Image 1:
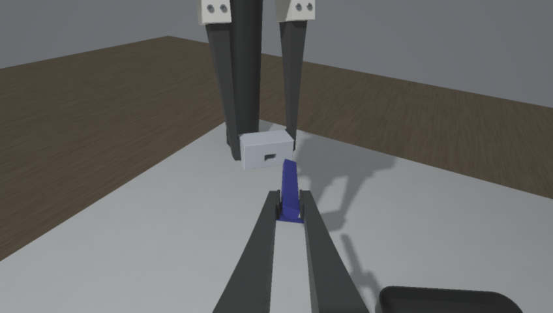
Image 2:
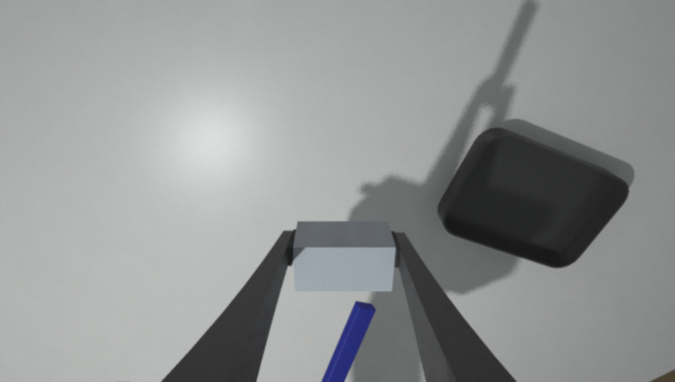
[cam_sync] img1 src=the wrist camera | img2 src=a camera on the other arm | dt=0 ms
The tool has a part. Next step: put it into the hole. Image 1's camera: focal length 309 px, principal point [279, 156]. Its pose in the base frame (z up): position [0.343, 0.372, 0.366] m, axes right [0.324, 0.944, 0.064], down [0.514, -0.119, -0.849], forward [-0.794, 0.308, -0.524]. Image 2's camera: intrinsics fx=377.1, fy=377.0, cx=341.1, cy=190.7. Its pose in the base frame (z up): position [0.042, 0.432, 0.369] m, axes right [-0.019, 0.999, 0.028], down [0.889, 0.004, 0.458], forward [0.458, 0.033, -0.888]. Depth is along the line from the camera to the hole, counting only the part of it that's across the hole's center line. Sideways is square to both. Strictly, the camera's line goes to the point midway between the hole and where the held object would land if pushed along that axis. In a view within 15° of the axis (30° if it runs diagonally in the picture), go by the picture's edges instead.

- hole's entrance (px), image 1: [270, 157]
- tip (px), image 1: [289, 163]
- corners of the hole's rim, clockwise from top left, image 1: [264, 155], [276, 153], [276, 160], [264, 161]
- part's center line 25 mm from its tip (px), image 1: [289, 174]
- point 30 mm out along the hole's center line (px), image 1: [283, 177]
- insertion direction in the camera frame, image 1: [-0.33, -0.46, 0.82]
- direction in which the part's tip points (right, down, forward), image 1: [0.03, -0.28, 0.96]
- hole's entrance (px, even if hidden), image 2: [344, 273]
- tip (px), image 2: [365, 305]
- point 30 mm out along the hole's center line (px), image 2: [343, 325]
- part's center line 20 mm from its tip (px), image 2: [349, 342]
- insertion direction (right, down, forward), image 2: [0.02, -0.92, -0.40]
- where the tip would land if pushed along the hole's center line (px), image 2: [367, 276]
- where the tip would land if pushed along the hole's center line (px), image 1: [282, 153]

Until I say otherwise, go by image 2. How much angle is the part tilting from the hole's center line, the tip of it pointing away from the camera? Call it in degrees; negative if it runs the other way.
14.9

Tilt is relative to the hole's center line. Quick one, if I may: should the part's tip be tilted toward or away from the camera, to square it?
Toward

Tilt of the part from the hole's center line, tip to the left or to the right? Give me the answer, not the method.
right

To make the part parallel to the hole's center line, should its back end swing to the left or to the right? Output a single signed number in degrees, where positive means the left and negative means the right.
-19.6

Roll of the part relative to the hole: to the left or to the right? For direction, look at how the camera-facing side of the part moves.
right

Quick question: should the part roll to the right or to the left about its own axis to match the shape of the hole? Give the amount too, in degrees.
17.1 deg left

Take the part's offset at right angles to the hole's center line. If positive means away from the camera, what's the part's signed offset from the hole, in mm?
-1.3 mm

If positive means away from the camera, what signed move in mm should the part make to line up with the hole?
+1.3 mm

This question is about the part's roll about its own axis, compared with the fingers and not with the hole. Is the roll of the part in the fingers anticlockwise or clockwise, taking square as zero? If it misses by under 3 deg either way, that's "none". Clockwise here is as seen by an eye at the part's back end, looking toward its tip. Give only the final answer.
clockwise

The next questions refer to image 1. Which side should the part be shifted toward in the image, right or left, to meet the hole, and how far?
Left, 9.5 mm

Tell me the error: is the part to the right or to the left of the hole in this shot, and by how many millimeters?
To the right, 9.5 millimeters

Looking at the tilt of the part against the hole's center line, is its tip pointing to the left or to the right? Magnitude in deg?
10.8 deg right

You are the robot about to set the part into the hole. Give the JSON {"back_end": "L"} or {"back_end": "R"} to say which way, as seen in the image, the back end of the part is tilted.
{"back_end": "L"}
